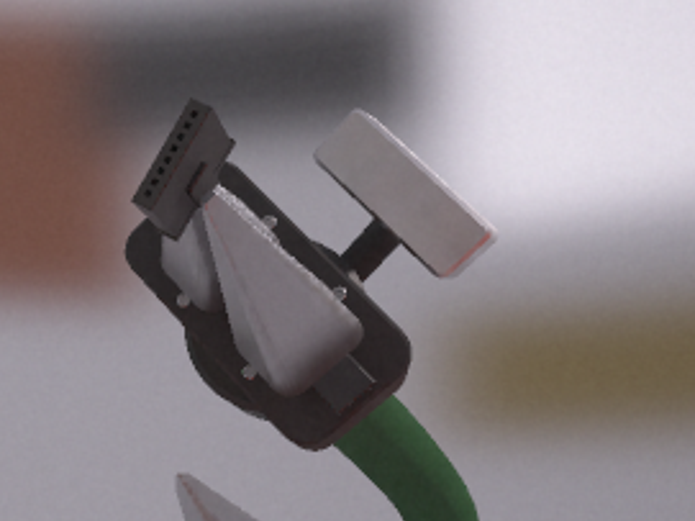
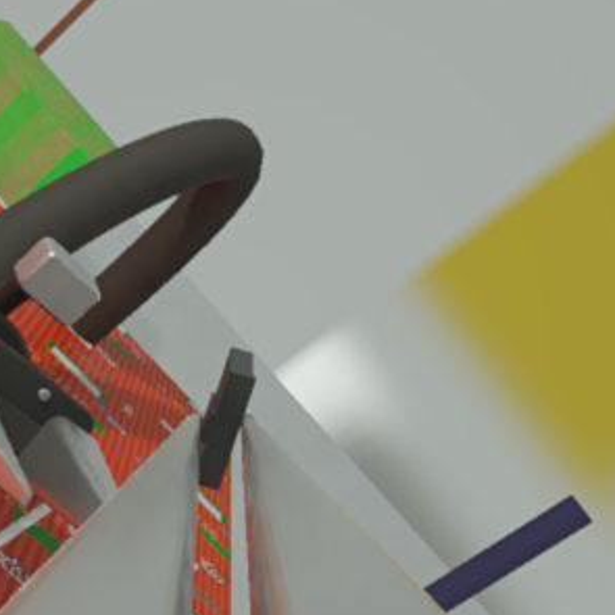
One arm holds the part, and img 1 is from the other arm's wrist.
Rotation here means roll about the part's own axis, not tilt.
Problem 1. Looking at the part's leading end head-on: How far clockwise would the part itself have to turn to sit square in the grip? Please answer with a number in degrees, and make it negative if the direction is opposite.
17

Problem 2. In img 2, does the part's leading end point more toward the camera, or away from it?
away

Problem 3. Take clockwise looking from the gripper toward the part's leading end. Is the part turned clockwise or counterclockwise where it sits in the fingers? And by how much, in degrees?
clockwise, 17 deg

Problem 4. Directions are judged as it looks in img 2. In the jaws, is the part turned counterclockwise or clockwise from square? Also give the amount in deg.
clockwise, 17 deg

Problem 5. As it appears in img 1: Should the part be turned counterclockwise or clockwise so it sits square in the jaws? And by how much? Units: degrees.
clockwise, 17 deg
